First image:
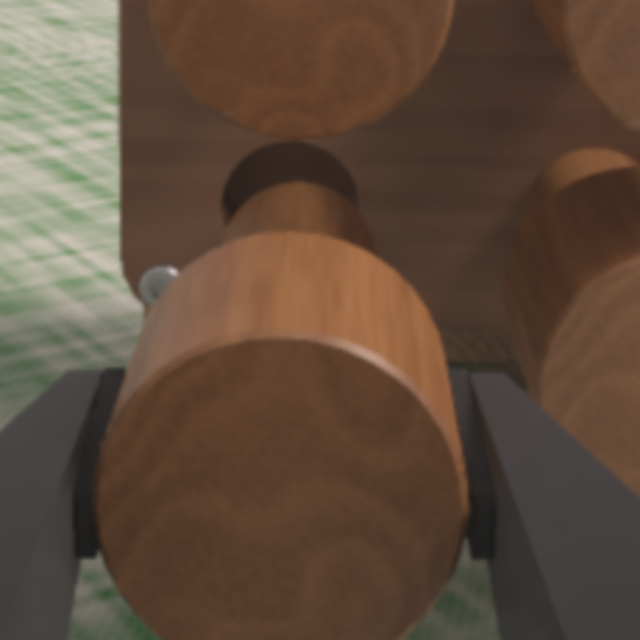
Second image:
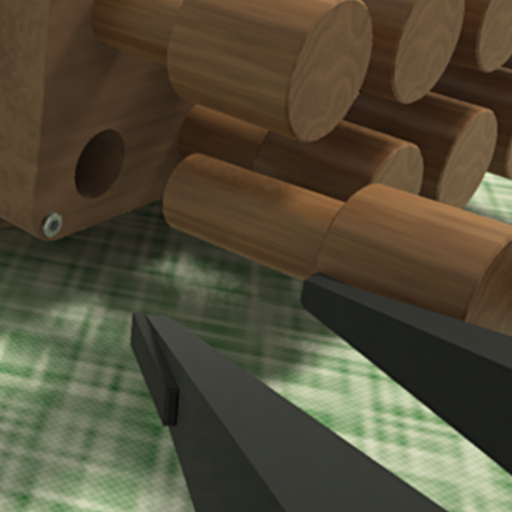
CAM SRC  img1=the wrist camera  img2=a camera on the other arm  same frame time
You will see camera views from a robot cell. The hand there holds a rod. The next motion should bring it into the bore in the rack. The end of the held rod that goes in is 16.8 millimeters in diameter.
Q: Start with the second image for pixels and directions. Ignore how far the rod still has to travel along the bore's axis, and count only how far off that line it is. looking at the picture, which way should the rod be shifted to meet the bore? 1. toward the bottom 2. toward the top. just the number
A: 1

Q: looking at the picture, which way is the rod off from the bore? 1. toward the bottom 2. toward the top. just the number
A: 2

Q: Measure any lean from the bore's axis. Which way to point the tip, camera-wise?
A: Toward the camera.

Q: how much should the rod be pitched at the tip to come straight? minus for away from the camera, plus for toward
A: +3°

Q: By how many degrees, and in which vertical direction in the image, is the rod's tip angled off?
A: 3° down
